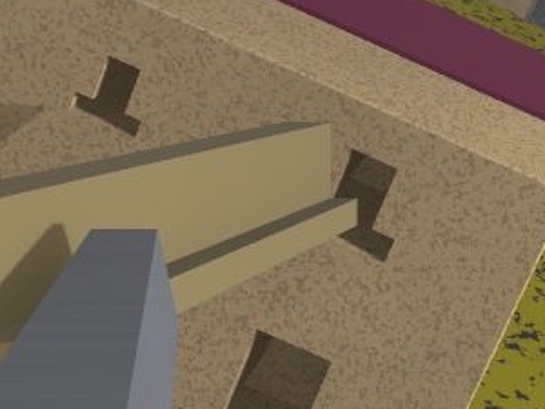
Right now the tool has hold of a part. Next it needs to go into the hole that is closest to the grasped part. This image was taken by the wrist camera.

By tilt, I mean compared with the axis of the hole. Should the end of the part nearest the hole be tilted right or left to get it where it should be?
left

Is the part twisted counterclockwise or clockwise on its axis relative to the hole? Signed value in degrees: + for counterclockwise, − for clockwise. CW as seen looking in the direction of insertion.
25.2

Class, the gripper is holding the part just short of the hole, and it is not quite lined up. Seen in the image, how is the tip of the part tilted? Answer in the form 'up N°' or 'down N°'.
down 13.9°

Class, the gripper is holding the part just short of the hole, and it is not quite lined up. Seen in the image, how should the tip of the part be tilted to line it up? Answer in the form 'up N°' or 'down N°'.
up 13.9°

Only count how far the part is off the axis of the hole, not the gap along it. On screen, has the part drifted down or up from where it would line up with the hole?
Up

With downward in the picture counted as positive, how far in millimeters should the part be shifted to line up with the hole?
+8.3 mm

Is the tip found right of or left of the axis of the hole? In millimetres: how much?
Left, 4.3 mm

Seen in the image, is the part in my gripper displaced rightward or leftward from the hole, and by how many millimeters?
Leftward, 4.3 mm
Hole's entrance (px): (356, 201)
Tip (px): (307, 173)
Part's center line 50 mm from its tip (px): (151, 223)
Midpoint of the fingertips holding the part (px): (23, 268)
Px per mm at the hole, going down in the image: 6.0
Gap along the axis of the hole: 10.1 mm
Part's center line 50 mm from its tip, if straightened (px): (175, 331)
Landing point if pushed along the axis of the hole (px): (326, 150)
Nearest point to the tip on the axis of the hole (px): (339, 226)
